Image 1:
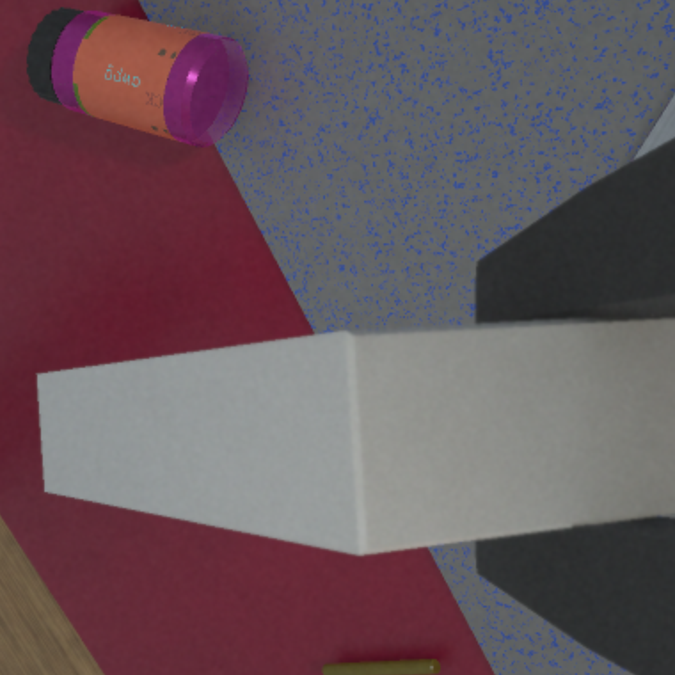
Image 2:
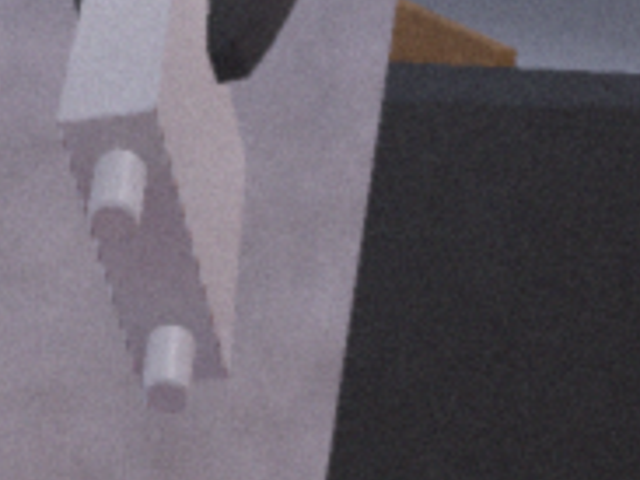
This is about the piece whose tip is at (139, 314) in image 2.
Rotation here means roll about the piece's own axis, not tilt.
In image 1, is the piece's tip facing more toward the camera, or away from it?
away

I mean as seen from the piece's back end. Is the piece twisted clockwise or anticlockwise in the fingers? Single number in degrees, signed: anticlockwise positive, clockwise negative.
4

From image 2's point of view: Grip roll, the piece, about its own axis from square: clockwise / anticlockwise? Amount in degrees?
4° clockwise
